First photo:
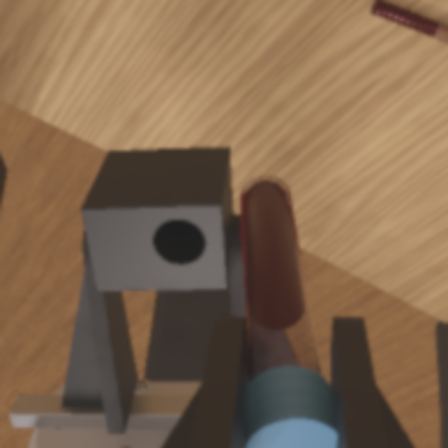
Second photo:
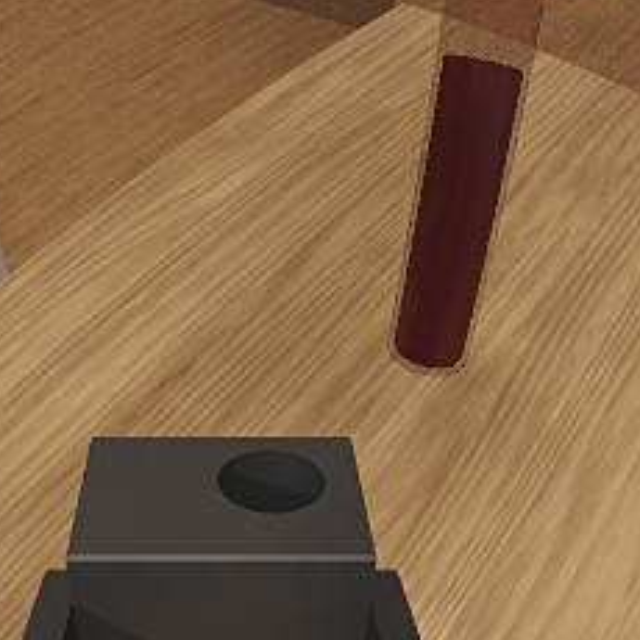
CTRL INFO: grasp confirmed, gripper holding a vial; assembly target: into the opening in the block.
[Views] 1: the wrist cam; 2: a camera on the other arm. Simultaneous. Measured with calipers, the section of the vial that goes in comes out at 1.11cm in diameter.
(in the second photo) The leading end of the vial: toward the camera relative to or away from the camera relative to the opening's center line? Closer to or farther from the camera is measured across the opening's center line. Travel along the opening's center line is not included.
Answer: Away
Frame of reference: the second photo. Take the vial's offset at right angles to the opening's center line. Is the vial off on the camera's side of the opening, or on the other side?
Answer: the other side
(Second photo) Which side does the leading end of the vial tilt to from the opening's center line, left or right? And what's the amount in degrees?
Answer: Left, 4°
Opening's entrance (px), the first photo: (179, 242)
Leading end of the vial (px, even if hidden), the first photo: (265, 195)
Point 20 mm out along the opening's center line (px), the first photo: (169, 291)
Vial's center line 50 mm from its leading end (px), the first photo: (282, 347)
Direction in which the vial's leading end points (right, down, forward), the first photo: [-0.08, -0.62, 0.78]
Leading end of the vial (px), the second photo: (426, 358)
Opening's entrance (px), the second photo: (271, 479)
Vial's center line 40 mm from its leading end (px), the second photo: (483, 61)
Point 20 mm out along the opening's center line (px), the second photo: (277, 329)
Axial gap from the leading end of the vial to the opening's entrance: 8.3 mm
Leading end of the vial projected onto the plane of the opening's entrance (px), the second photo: (418, 411)
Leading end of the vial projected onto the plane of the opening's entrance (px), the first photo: (265, 178)
